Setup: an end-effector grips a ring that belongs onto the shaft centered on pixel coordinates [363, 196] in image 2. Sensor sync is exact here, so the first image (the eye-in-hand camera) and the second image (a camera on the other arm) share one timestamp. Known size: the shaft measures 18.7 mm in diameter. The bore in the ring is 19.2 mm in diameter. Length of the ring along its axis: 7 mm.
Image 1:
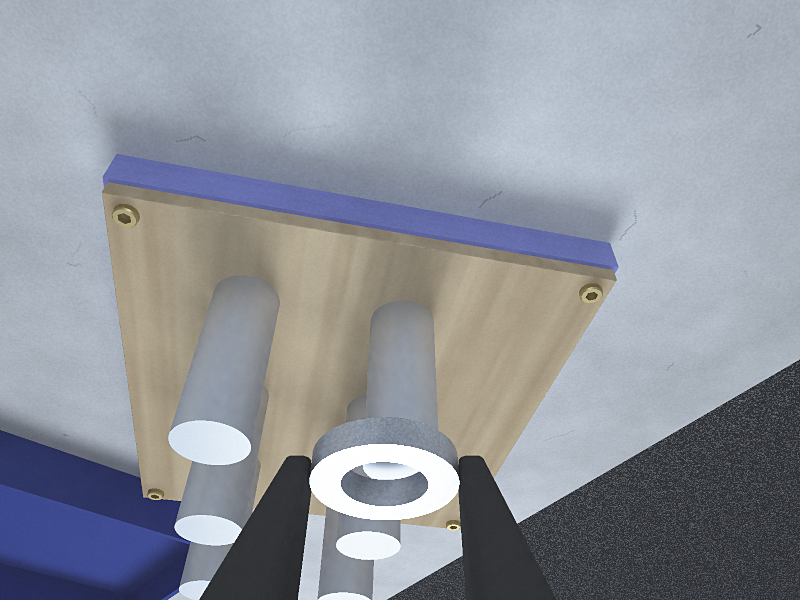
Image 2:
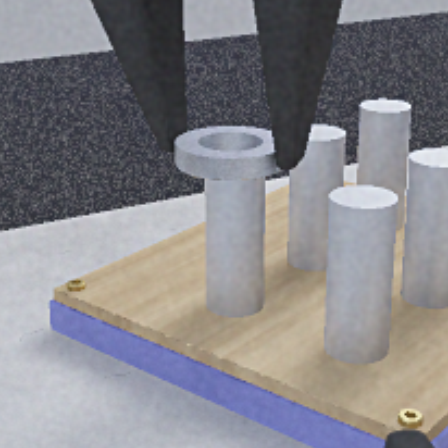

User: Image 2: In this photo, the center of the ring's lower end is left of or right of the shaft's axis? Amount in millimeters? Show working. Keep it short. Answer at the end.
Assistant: Leading end at (230, 163), shaft at (363, 196)
Gap along the axis ≈ 4.1 mm
Pushed straight on, it lands at (230, 176)
Its miss has a component of 133.2 px left
Scale that way ≈ 3.51 px/mm
Offset = 133.2 / 3.51 = 37.9 mm
=> left, 37.9 mm
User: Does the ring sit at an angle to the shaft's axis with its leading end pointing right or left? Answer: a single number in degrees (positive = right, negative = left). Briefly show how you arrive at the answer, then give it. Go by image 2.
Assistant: Leading end at (230, 163)
10 mm back along its center line: (230, 130)
If it were straight, that would be at (230, 130)
The difference has a component of 0.0 px left
At about 3.43 px/mm, that's 0.0 / 3.43 = 0.0 mm
Its tail end leans asin(0.0 / 10) = 0° that way
=> 0
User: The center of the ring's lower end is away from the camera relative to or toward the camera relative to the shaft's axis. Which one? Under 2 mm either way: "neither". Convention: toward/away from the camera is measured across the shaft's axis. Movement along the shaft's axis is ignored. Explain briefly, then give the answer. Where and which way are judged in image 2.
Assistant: Image 2: leading end at (230, 163), shaft at (363, 196)
Image 1: leading end at (385, 458), shaft at (210, 443)
Let g be the gap along the axis, d the offset away from image 2's camera, and s the offset to the right in image 2
s ≈ -37.9 mm
In image 2 it looks 7.9 mm out along the axis: 0.94 g + 0.34 d + 0.02 s = 7.9
In image 1 it looks 38.0 mm across the axis (right is positive): 0.66 d - 0.75 s = 38.0
Solving: g = 4.0 mm, d = 14.5 mm
=> away
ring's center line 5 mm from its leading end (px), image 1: (384, 478)
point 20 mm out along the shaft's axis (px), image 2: (366, 127)
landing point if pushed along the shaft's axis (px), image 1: (385, 442)
